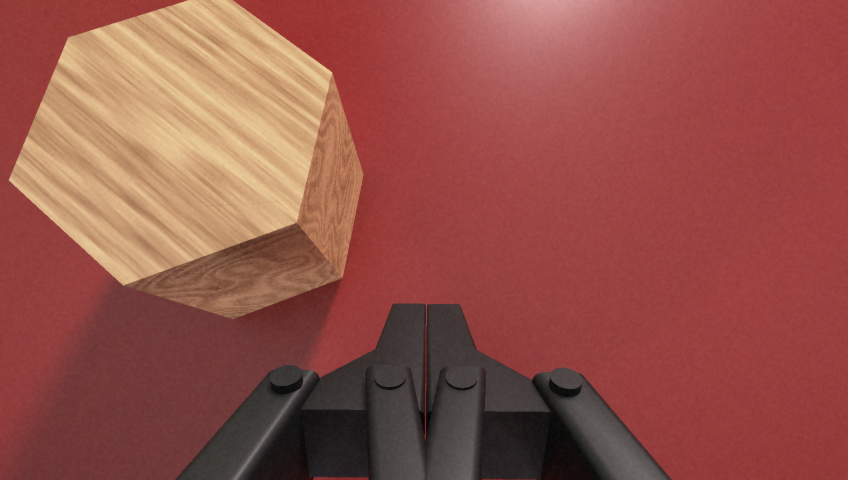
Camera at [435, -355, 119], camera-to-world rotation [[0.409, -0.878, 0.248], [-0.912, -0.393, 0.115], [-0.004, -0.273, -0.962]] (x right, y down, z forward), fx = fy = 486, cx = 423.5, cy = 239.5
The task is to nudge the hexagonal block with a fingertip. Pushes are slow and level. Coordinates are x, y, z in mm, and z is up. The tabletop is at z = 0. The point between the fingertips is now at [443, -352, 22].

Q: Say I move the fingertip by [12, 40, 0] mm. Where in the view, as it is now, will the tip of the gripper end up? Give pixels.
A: [278, 201]

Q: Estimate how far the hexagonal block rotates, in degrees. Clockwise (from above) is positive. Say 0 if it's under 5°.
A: 0
